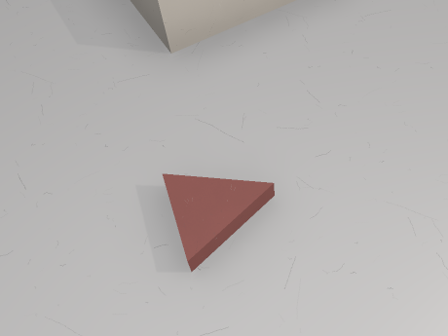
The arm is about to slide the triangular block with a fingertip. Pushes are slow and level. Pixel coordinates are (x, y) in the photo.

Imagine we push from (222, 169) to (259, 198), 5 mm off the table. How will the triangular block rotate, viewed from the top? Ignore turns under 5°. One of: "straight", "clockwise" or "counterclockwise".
clockwise
